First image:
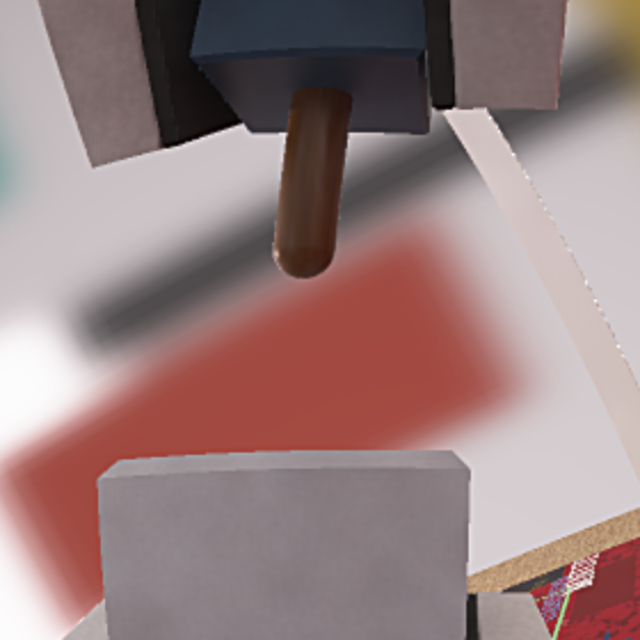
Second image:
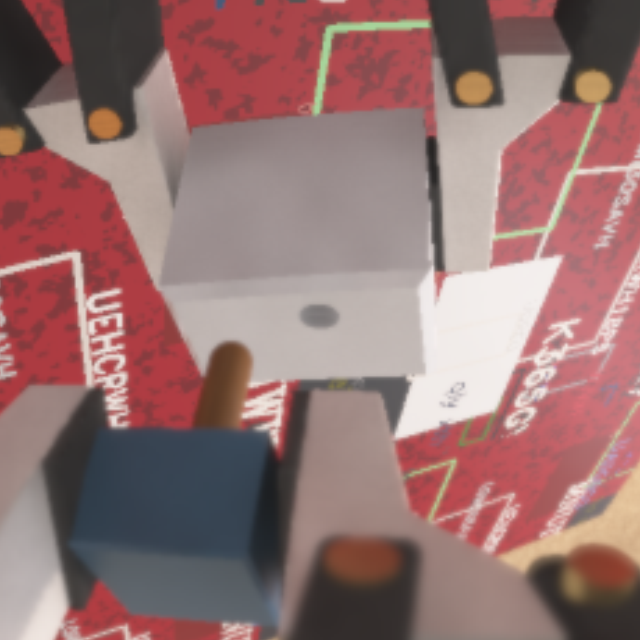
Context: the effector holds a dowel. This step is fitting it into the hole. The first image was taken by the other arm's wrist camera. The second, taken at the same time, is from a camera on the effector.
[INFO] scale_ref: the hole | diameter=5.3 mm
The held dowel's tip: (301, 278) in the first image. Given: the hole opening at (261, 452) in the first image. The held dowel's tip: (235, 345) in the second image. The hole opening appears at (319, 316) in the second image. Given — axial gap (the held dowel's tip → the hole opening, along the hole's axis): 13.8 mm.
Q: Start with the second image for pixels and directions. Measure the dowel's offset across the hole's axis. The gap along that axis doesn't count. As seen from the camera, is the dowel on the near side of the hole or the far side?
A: near

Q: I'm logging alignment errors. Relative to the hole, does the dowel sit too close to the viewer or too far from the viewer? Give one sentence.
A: It sits too close to the viewer.

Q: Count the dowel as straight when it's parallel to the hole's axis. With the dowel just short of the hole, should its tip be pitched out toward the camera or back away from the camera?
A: Out toward the camera

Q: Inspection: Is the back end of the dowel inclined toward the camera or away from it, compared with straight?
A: The back end is inclined 3° toward the camera.

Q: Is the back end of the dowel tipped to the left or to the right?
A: left

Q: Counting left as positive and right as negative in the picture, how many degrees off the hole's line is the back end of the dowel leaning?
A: 5°

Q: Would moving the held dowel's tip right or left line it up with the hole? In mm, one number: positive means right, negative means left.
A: 9.6

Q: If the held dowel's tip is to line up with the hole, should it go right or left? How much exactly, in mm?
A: right, 9.6 mm

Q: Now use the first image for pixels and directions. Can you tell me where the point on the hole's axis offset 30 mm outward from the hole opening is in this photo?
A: (270, 170)

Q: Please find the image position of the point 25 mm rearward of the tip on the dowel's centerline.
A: (335, 13)

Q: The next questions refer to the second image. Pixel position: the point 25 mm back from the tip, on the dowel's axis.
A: (188, 551)

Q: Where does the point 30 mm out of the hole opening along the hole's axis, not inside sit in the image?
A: (306, 529)

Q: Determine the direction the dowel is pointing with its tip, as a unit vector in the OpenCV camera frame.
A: [0.12, -0.87, 0.47]

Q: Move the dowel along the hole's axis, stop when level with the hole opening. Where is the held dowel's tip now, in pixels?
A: (247, 251)

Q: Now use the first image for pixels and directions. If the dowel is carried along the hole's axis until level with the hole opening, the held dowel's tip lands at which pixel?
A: (298, 448)
